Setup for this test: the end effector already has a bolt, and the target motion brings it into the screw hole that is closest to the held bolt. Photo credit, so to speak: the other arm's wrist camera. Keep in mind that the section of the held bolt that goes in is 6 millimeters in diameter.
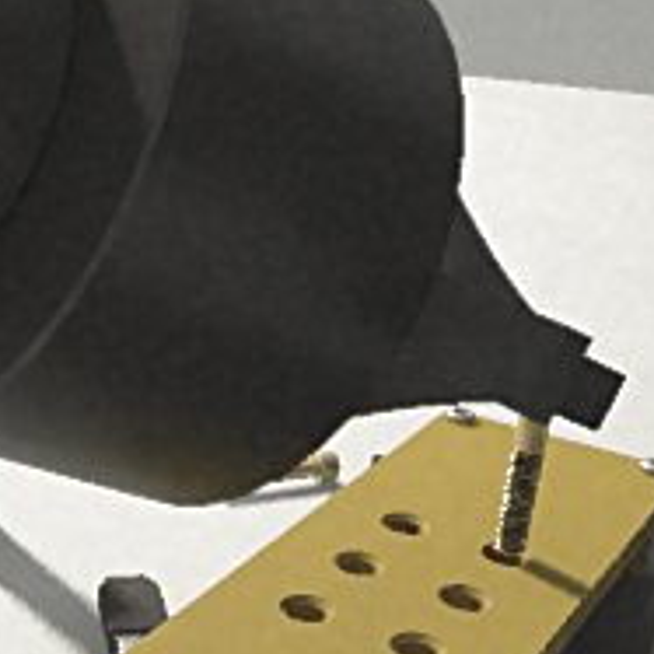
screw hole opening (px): [507, 554]
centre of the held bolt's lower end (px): [509, 548]
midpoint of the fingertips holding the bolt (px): [563, 382]
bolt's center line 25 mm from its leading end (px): [533, 426]
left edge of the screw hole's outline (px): [488, 550]
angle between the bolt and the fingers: 65 degrees
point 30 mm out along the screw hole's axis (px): [535, 407]
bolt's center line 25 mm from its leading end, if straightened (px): [533, 426]
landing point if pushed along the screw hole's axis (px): [508, 554]
